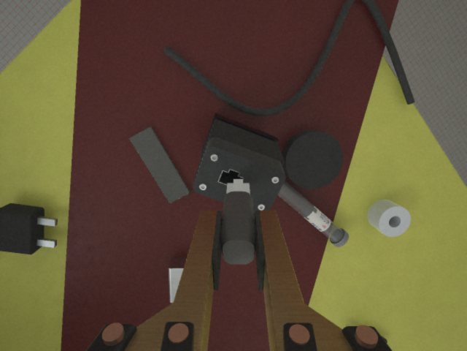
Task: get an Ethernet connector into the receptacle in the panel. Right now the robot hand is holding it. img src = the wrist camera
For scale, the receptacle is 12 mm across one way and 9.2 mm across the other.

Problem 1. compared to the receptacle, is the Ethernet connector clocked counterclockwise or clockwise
counterclockwise
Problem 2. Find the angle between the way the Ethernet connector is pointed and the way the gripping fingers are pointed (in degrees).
0
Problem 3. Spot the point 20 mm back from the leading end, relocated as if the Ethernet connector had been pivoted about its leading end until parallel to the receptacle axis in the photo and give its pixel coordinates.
(238, 208)
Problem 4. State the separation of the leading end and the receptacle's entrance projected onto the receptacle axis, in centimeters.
0.67
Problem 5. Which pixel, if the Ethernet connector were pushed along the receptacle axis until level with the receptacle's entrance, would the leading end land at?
(238, 182)
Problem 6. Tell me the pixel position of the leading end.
(238, 188)
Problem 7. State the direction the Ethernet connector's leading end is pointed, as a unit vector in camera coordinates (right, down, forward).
[0.02, -0.43, 0.90]
